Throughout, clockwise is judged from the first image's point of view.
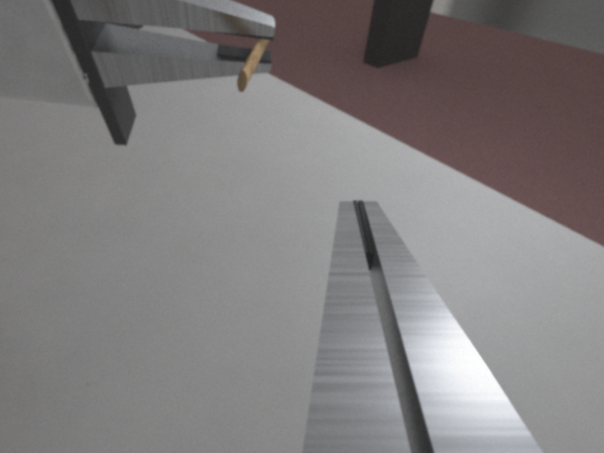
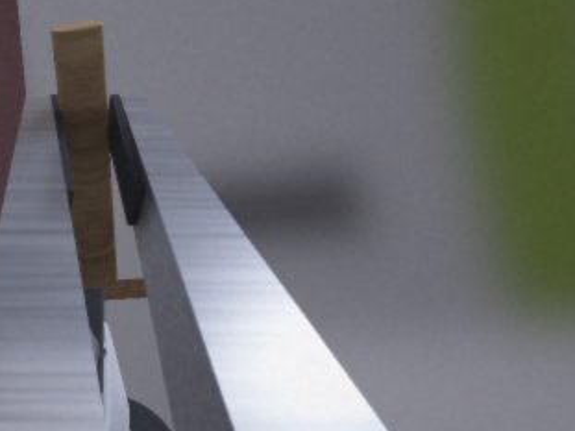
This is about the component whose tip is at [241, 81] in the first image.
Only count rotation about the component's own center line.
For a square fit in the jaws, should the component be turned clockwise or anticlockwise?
anticlockwise
